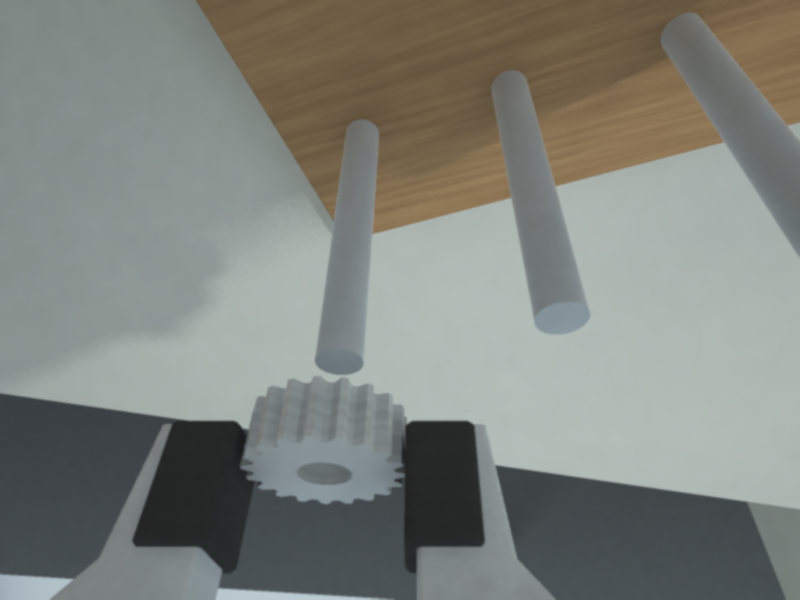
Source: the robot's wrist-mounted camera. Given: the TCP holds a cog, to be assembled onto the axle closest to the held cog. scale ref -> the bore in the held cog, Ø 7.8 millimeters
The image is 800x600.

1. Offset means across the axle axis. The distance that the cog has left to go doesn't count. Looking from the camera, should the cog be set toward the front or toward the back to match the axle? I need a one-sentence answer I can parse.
It should be set toward the front.

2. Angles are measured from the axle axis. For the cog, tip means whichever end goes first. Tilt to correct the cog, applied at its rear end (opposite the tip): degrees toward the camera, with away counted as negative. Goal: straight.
-2°
